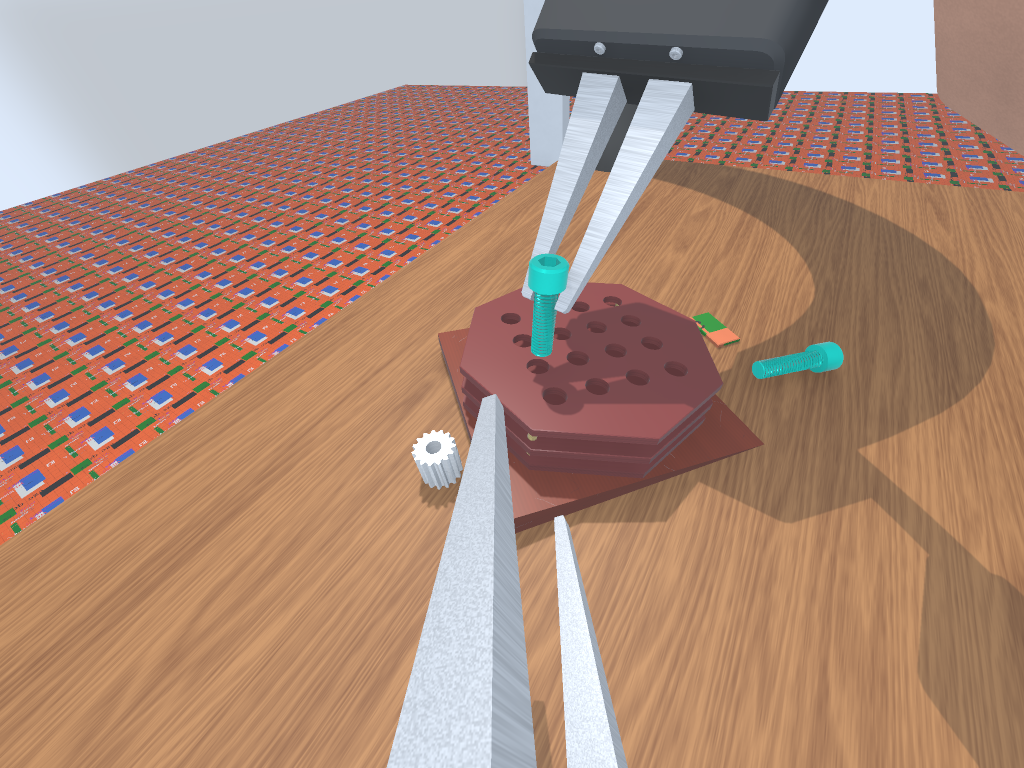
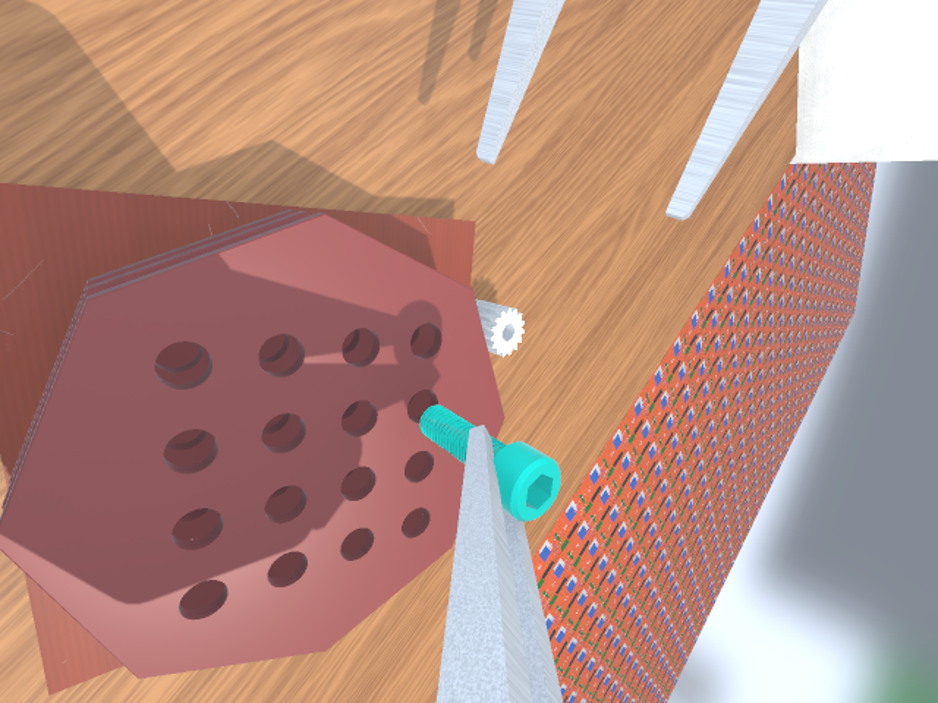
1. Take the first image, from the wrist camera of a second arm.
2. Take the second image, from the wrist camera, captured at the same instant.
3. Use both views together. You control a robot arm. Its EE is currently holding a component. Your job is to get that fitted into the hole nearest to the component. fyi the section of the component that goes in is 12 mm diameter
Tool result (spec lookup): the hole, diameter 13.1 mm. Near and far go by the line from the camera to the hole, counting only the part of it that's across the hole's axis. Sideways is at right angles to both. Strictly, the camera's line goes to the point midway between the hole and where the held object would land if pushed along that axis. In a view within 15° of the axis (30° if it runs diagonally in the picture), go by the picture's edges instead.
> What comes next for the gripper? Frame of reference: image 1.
Move the component 1 mm left and 2 mm closer to the camera. Then slide it straight in.
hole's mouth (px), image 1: [537, 366]
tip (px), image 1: [541, 350]
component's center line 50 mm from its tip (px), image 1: [548, 265]
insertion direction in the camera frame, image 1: [-0.02, 0.73, 0.69]
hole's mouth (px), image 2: [422, 406]
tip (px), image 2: [433, 420]
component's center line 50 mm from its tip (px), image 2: [534, 488]
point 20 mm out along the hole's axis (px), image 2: [454, 427]
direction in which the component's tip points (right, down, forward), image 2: [-0.60, -0.26, 0.76]
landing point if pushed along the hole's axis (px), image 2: [418, 410]
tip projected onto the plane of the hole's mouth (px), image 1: [540, 364]
